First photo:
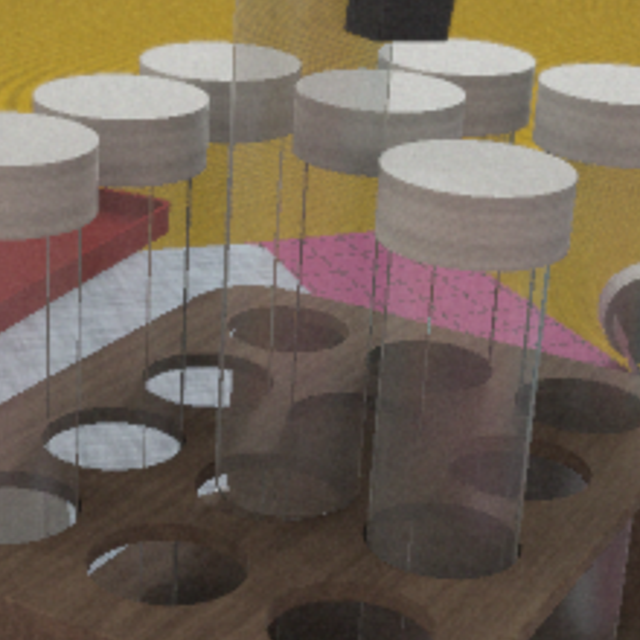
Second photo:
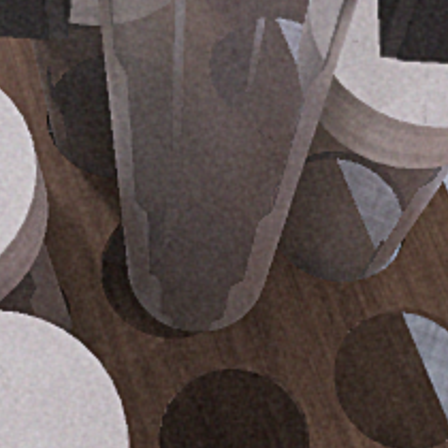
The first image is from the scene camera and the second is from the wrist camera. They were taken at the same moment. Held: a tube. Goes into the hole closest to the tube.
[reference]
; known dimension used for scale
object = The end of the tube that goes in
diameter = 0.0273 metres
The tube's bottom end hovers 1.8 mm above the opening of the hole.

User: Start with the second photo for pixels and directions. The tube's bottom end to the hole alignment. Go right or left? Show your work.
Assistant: Lower end at (197, 266), hole at (172, 268)
Gap along the axis ≈ 1.8 mm
Pushed straight in, it lands at (196, 269)
Its miss has a component of 24.4 px right
Scale that way ≈ 5.01 px/mm
Offset = 24.4 / 5.01 = 4.9 mm
Answer: Left
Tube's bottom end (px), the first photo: (286, 487)
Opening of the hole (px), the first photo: (269, 485)
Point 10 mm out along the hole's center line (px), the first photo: (272, 438)
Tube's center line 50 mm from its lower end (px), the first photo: (301, 237)
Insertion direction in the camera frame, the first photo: [-0.04, 0.93, 0.36]
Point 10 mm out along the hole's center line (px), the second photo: (173, 251)
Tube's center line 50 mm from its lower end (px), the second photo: (208, 156)
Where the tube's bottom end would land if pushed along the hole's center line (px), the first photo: (286, 495)
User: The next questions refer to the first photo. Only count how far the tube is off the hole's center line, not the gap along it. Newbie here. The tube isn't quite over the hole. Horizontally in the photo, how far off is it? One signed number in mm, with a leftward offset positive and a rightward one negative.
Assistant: -3.2 mm
